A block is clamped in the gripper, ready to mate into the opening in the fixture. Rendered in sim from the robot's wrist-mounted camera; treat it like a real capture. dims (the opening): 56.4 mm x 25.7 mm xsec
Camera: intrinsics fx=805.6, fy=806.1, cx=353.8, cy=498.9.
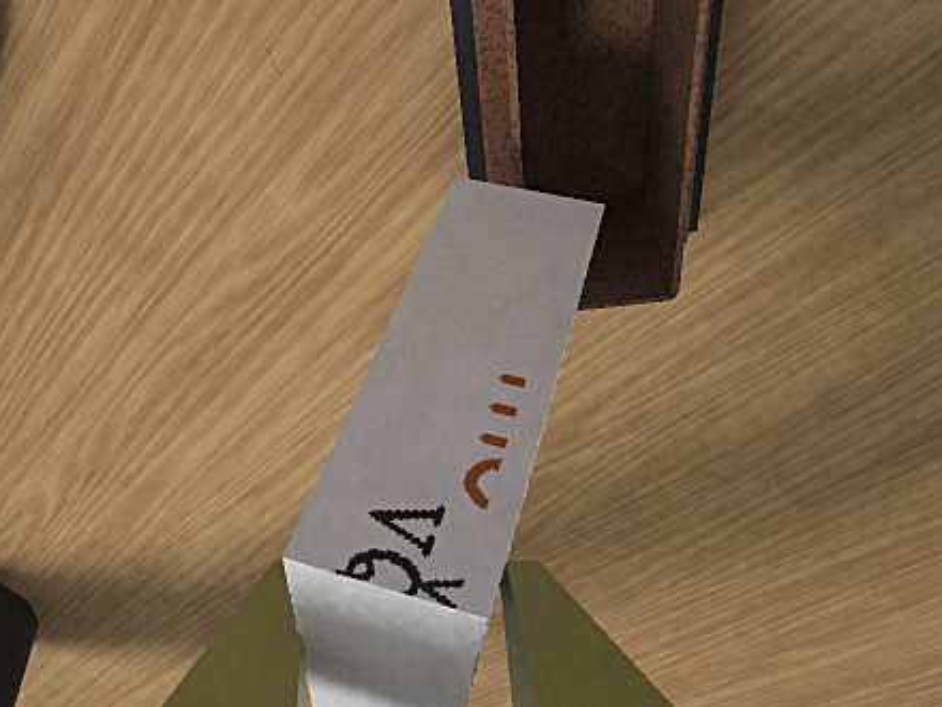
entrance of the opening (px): [602, 159]
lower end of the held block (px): [505, 319]
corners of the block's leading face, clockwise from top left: [455, 175], [605, 203], [543, 429], [435, 402]
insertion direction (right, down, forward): [0.10, -0.74, 0.66]
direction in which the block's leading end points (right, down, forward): [0.33, -0.79, 0.52]
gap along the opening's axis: 0.0101 m
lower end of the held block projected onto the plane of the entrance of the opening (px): [504, 287]
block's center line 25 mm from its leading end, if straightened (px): [509, 413]
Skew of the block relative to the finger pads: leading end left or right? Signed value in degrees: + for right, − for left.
19
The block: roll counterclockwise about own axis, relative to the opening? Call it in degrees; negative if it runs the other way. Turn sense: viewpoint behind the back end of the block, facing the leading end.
-12
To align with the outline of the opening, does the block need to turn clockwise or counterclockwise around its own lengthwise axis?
counterclockwise
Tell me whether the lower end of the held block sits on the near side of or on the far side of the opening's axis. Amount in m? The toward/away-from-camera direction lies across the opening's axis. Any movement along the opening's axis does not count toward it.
0.0208 m to the far side
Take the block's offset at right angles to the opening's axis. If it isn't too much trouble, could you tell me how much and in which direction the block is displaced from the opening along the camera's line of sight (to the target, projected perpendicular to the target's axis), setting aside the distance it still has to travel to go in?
20.8 mm away from the camera
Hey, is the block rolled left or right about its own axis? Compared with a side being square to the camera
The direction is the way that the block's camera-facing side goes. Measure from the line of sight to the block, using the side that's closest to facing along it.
left
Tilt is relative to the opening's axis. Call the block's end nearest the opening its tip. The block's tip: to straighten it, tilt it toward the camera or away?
Away, by 4°.
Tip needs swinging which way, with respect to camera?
Away from the camera.
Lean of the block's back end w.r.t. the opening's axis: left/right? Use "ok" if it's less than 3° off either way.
left
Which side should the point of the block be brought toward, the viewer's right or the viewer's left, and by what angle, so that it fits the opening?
The viewer's left, 15°
